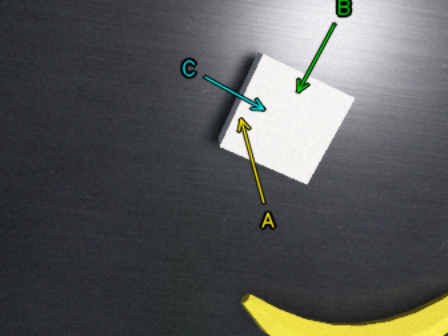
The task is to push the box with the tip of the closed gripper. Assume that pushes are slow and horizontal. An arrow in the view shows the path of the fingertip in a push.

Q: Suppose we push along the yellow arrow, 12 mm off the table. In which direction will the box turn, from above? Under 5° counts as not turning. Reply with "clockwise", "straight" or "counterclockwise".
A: clockwise

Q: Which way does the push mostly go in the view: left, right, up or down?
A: up

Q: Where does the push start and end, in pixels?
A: From [263, 202] to [241, 119]
